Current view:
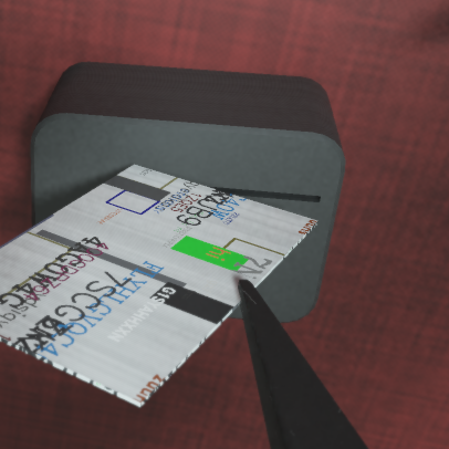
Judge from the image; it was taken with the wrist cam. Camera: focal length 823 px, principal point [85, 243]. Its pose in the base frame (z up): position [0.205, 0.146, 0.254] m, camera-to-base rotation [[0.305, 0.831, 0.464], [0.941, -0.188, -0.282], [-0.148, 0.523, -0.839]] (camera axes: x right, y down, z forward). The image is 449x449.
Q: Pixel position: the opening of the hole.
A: [221, 190]
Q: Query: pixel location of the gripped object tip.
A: [220, 192]
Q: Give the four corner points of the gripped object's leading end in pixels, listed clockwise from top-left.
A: [138, 165], [313, 218], [312, 222], [138, 168]
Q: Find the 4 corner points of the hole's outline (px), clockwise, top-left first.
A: [126, 179], [319, 196], [318, 202], [125, 185]
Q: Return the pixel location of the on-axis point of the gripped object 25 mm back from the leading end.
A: [175, 227]
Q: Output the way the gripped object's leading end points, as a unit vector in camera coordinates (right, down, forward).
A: [0.57, -0.39, 0.73]
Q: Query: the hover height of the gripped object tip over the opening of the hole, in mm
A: 14.0
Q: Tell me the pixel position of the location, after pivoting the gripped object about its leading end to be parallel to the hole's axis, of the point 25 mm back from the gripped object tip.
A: [219, 241]
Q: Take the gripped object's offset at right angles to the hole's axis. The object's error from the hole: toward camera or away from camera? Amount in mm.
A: Toward camera, 7.0 mm.
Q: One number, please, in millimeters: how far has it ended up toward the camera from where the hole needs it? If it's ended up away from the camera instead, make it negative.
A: +7.0 mm
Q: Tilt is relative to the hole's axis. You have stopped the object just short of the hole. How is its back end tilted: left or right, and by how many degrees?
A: Left, 26°
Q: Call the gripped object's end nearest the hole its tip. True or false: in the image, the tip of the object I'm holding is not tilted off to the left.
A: True
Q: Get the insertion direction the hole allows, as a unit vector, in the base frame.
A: [0.00, 0.00, -1.00]
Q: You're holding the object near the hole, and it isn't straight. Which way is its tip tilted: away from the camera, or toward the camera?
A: away
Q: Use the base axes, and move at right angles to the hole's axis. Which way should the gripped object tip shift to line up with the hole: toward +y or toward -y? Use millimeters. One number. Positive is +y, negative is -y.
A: -1.6
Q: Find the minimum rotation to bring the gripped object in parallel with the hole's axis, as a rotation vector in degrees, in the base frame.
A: [-24, 11, 0]
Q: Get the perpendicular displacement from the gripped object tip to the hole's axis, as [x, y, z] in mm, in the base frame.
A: [6.8, -1.6, 0.0]
